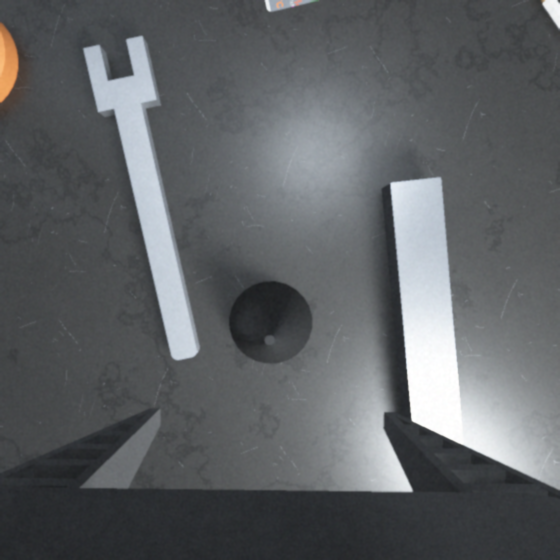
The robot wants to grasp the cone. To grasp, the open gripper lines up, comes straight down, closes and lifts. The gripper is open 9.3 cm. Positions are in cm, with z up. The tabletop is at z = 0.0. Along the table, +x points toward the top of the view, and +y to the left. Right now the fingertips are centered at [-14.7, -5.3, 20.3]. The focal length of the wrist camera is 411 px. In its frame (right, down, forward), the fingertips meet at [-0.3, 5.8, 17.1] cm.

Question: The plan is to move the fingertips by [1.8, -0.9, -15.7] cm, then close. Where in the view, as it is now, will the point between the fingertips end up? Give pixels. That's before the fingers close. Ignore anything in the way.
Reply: [284, 314]

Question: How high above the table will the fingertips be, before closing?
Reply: 4.6 cm

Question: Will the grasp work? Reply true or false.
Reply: false

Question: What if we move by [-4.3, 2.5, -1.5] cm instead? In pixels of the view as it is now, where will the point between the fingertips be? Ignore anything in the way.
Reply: [218, 496]

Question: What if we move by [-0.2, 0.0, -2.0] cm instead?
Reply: [272, 404]

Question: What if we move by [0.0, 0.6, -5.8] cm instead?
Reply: [263, 376]
